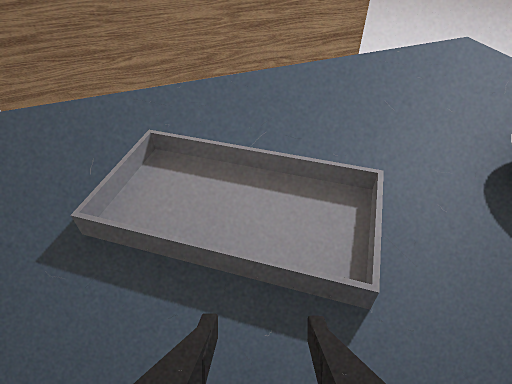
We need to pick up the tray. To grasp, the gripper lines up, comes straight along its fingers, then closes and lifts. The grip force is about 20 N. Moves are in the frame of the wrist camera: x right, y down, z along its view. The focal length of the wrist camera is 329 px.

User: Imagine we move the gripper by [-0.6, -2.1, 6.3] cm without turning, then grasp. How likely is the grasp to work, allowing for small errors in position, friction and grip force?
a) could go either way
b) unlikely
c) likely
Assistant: b
